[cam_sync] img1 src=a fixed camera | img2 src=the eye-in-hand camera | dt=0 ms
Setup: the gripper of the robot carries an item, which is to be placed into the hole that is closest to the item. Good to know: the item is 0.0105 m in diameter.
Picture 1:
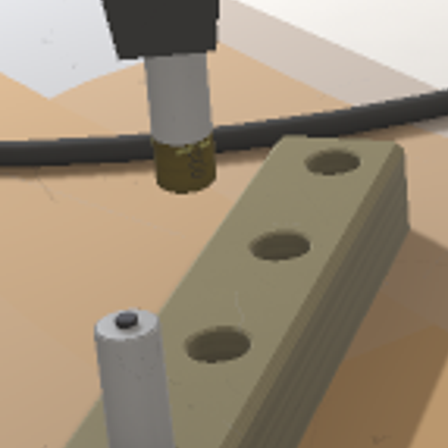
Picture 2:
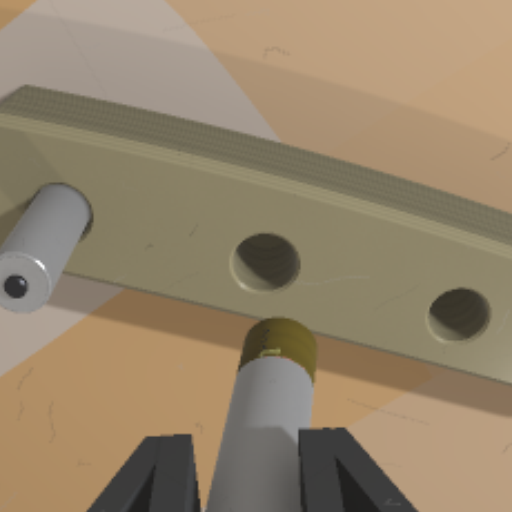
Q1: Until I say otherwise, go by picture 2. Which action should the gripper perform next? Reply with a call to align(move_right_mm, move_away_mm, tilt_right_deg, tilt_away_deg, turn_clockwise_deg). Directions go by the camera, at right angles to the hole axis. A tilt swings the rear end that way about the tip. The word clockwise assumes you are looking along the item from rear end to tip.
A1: align(-2.9, 2.9, 5, -1, 0)
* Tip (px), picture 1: (186, 179)
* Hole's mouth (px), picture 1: (218, 344)
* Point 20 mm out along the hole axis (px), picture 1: (207, 243)
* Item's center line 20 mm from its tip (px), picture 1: (177, 77)
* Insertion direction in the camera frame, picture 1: [0.06, 0.93, 0.36]
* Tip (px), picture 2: (280, 346)
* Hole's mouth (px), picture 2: (264, 264)
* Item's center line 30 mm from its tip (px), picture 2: (255, 497)
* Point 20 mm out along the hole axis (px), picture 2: (262, 322)
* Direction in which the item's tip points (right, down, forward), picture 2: [0.13, -0.63, 0.77]
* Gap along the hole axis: 0.0312 m
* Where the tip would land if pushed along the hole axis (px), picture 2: (281, 250)
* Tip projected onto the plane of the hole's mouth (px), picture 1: (203, 336)
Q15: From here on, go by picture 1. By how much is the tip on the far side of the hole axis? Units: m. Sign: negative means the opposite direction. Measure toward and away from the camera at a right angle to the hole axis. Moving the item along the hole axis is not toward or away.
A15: 0.0032
